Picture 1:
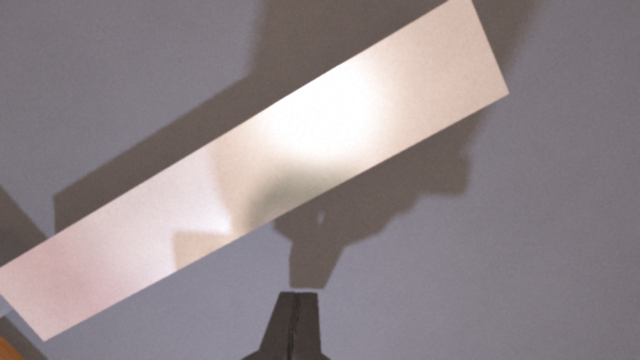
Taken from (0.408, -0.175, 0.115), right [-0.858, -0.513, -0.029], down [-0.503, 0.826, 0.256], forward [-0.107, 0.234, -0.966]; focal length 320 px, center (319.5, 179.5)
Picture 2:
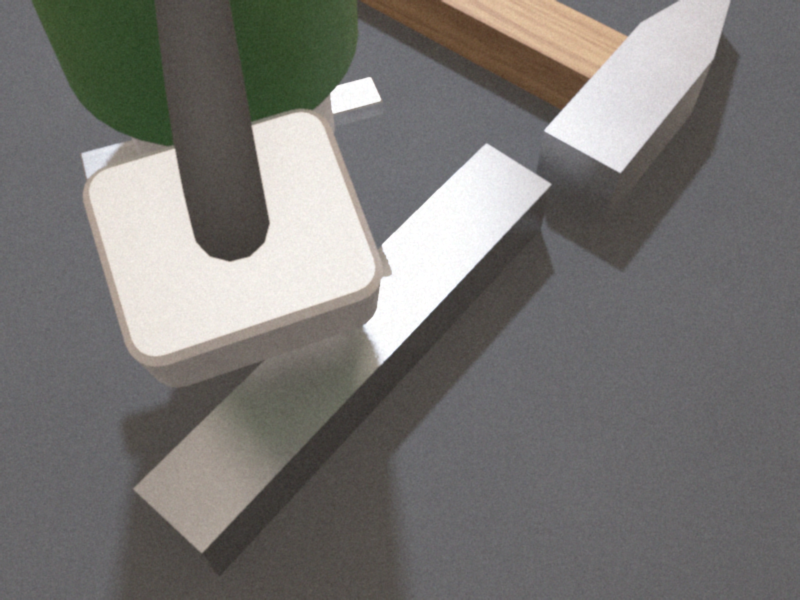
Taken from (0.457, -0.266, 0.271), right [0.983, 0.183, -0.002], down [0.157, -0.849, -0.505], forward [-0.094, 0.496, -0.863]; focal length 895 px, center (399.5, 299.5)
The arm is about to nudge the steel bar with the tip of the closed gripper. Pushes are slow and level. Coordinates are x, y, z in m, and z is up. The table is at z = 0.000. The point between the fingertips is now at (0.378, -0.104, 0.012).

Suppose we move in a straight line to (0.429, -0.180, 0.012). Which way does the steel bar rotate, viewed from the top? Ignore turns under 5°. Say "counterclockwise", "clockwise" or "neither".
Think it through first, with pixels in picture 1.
The push goes from (298, 309) to (277, 44).
In picture 1, it goes mostly up.
The center of mass is at (234, 182).
The push's line passes right of the center of mass.
Pushing up, right of the center of mass, turns it counterclockwise.
Answer: counterclockwise

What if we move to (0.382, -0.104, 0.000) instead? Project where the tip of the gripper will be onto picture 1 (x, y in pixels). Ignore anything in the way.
(292, 285)

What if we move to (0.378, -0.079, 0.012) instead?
(266, 356)
